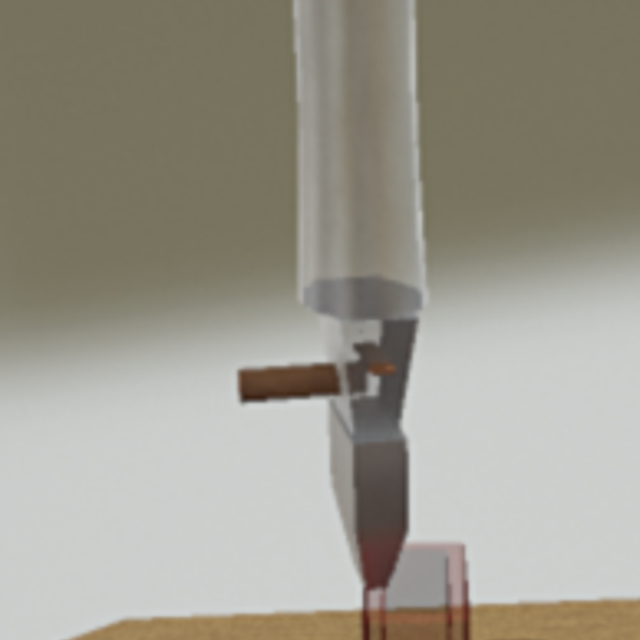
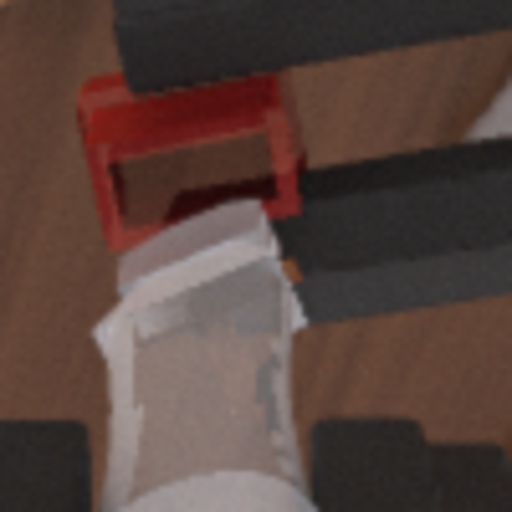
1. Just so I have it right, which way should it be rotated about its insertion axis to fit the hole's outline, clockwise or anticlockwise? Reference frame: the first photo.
Clockwise
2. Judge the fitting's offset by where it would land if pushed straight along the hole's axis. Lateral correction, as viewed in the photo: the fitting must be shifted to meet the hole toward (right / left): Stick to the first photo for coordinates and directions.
Right
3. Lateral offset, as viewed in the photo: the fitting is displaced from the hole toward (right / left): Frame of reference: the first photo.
Left
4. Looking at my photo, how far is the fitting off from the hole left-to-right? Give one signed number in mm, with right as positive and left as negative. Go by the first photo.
-4.6 mm
